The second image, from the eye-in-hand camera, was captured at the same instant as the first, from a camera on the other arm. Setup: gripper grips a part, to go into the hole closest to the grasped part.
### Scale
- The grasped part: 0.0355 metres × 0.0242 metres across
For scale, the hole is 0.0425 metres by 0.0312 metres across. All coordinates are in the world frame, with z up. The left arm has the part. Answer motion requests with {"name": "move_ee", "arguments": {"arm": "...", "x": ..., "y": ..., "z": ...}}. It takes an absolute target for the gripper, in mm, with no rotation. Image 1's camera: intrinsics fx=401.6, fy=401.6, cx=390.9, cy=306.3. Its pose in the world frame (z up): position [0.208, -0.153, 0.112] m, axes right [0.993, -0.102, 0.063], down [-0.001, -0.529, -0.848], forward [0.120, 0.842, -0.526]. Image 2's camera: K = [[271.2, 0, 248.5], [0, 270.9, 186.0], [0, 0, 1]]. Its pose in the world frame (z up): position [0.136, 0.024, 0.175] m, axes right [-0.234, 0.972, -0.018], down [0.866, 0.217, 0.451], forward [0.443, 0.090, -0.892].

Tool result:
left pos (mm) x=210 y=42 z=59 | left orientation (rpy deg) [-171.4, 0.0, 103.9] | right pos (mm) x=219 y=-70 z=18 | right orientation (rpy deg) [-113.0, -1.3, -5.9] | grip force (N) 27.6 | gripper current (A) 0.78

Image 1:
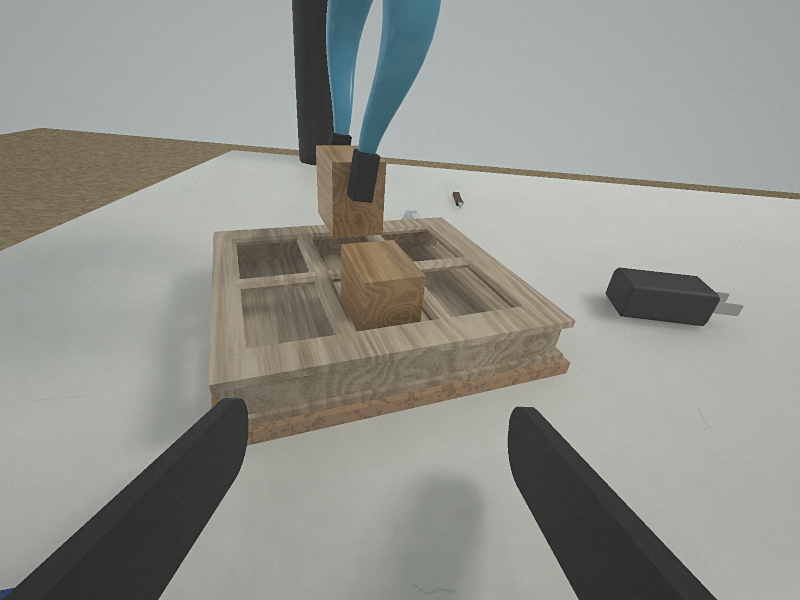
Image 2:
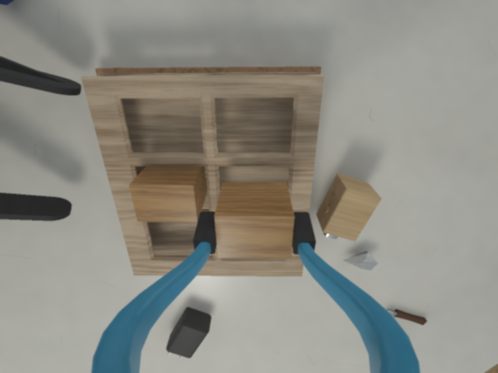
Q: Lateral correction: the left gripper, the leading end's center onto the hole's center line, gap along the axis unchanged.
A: {"name": "move_ee", "arguments": {"arm": "left", "x": 210, "y": 42, "z": 59}}

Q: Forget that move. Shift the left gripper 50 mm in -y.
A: {"name": "move_ee", "arguments": {"arm": "left", "x": 210, "y": -8, "z": 59}}
